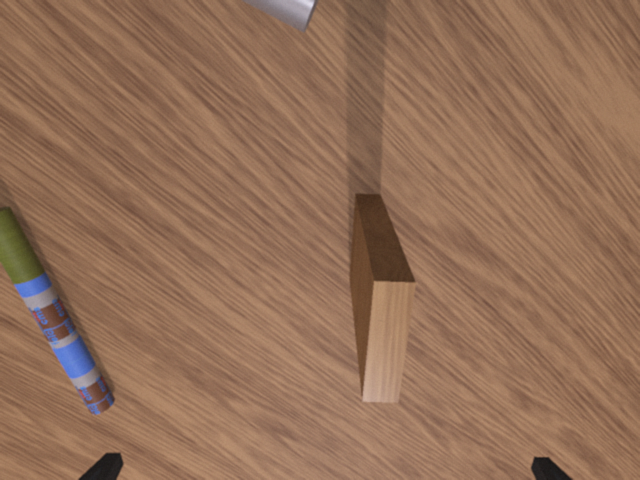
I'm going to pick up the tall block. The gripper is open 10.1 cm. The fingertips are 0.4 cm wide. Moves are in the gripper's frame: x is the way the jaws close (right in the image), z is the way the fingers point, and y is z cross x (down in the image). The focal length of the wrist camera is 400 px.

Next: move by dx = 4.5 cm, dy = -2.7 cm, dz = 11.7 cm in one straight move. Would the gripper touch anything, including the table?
Yes
